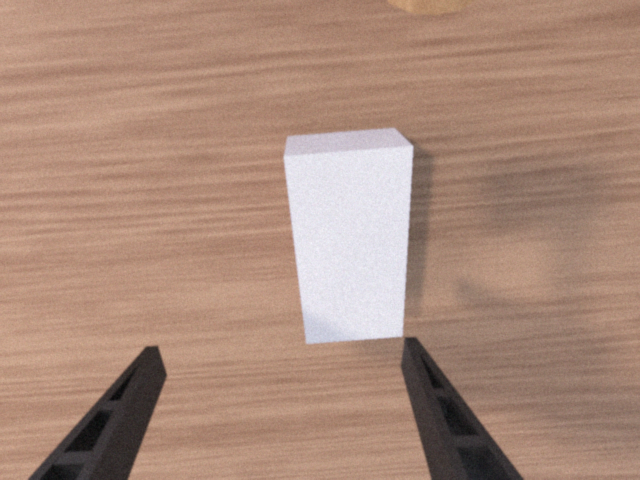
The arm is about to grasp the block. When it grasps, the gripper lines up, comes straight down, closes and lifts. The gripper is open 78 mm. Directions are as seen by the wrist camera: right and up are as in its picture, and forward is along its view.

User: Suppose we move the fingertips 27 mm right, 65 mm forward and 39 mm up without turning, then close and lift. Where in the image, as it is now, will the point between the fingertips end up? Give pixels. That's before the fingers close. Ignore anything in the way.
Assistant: (350, 237)

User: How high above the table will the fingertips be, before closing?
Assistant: 11 mm

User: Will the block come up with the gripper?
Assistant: Yes

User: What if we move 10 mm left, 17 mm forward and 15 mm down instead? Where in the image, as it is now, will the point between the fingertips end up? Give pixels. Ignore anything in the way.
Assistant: (260, 380)

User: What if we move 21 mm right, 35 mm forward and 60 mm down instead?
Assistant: (341, 471)
